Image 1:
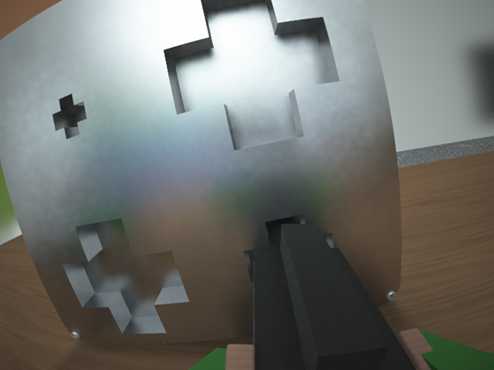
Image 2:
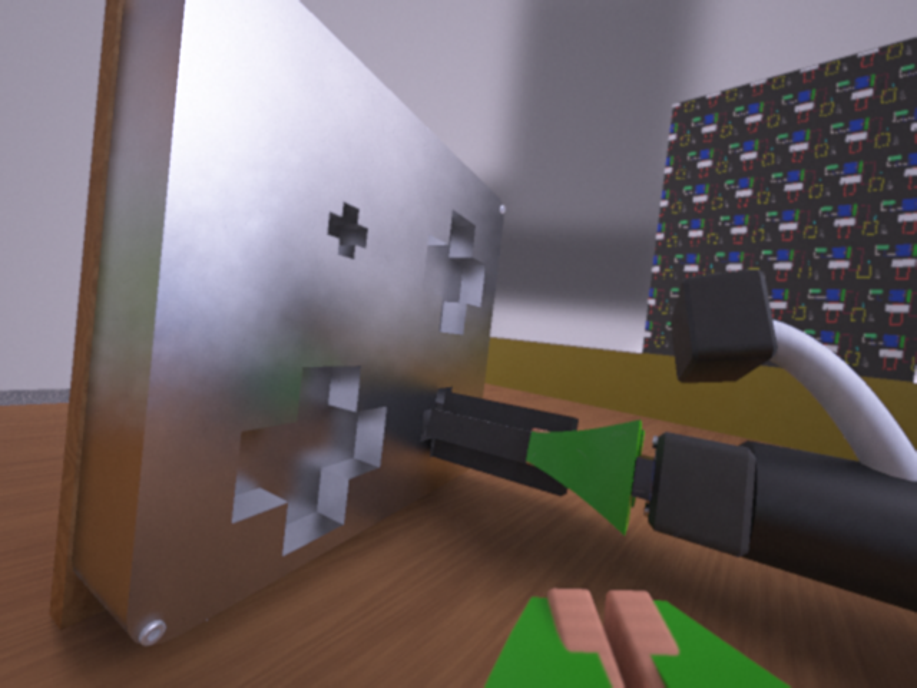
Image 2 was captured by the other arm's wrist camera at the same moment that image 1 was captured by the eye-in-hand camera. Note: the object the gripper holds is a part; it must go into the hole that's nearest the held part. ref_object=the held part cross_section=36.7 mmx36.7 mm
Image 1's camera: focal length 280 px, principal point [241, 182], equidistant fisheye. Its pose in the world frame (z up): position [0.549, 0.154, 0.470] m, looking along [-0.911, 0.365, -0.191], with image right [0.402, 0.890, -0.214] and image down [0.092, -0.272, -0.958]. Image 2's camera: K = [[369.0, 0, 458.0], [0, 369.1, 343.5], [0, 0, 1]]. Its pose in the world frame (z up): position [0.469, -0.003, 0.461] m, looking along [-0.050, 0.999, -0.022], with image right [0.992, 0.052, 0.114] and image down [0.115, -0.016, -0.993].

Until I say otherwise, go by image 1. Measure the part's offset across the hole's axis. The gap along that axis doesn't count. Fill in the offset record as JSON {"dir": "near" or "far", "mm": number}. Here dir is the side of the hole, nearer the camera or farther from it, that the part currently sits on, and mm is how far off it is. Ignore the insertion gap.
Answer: {"dir": "far", "mm": 1.9}
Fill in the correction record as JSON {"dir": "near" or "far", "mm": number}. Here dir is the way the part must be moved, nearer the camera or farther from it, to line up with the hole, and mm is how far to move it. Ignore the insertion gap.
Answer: {"dir": "near", "mm": 1.9}
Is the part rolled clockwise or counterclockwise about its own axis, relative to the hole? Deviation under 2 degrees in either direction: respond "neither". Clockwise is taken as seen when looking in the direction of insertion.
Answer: Clockwise
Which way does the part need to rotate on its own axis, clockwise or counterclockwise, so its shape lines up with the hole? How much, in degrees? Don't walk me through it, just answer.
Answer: Counterclockwise, 12.4 degrees
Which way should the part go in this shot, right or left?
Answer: It should go left.
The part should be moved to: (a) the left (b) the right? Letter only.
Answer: a
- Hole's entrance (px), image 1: [291, 258]
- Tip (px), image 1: [295, 263]
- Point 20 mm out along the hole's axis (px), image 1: [298, 283]
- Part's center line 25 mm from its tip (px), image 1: [305, 296]
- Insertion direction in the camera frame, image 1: [0.03, -0.20, 0.98]
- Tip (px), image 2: [445, 424]
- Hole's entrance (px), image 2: [441, 420]
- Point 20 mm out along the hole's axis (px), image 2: [472, 428]
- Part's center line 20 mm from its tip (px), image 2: [476, 432]
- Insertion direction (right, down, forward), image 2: [-0.87, -0.11, 0.49]
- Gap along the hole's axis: 1.7 mm
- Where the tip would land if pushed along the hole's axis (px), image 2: [442, 423]
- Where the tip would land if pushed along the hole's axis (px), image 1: [295, 261]
